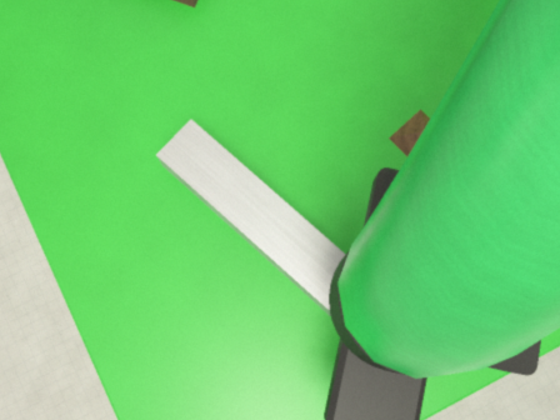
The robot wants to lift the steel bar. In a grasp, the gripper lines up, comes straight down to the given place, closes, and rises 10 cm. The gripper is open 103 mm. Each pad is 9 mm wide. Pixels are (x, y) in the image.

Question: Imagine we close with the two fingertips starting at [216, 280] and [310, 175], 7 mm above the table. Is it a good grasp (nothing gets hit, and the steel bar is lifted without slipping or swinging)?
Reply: Yes.
